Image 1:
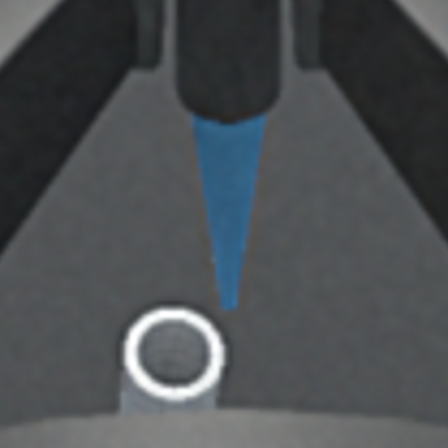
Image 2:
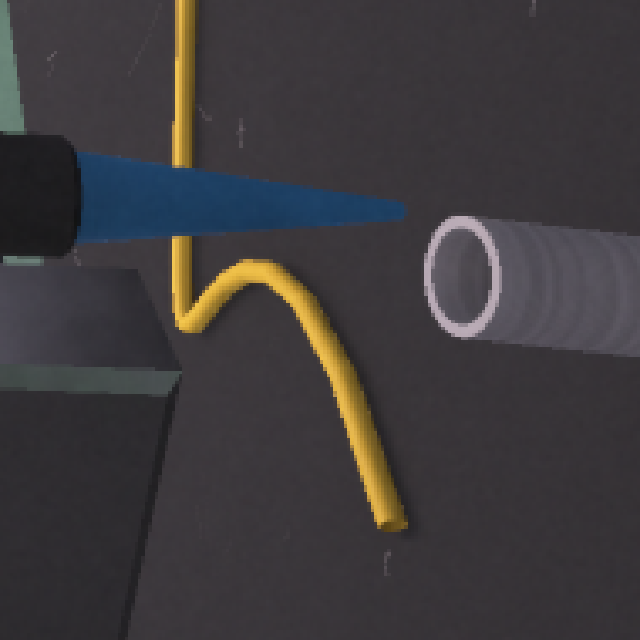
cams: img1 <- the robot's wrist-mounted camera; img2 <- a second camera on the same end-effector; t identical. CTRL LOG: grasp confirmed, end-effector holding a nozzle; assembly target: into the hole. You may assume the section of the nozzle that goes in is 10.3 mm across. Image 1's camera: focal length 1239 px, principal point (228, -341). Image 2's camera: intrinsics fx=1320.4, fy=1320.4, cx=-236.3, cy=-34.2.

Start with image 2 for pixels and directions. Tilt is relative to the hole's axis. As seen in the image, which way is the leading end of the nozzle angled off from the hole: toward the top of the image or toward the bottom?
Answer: top
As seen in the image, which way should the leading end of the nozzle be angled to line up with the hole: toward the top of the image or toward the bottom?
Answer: bottom
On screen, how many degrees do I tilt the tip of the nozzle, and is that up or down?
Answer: 4°, down
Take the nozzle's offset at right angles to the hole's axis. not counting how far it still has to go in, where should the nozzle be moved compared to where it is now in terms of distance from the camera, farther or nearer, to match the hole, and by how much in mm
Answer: farther, 2.4 mm
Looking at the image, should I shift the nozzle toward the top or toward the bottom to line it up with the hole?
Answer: Shift it toward the bottom of the image.
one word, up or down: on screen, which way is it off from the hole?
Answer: up
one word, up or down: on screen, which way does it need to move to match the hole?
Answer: down
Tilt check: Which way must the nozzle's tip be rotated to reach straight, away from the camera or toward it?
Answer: The tip must be rotated 5° away from the camera.
